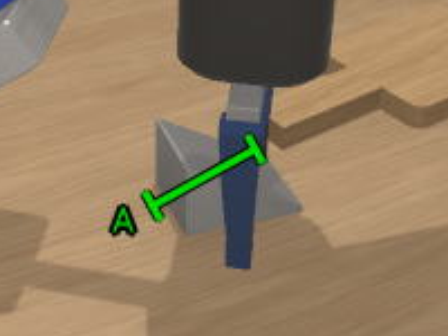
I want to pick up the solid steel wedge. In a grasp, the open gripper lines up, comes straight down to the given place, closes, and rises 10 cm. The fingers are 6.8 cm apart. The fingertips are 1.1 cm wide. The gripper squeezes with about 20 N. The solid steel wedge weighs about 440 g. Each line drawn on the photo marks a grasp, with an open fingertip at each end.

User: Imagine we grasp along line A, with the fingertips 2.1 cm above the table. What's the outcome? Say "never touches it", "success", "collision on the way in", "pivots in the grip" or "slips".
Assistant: slips
